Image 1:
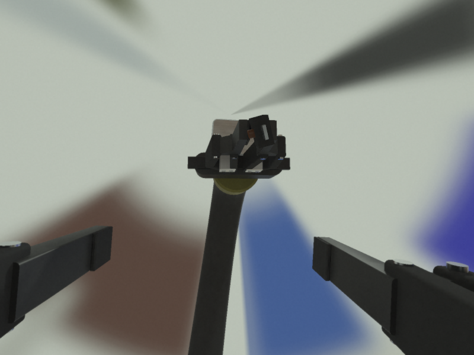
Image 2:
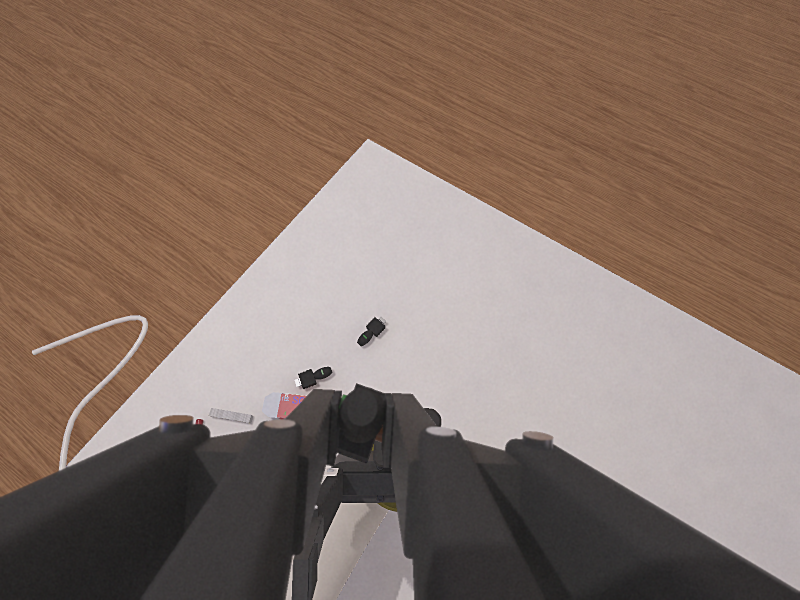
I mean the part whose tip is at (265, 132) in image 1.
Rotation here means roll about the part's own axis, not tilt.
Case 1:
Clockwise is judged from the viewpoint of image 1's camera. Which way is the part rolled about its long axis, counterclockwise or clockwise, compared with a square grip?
counterclockwise
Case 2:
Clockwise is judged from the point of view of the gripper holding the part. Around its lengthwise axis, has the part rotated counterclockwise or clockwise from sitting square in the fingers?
clockwise
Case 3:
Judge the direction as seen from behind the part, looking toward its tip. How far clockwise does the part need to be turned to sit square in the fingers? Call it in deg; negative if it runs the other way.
-16.4
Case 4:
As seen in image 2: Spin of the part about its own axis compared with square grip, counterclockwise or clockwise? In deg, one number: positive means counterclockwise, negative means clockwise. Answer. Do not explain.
-16.4
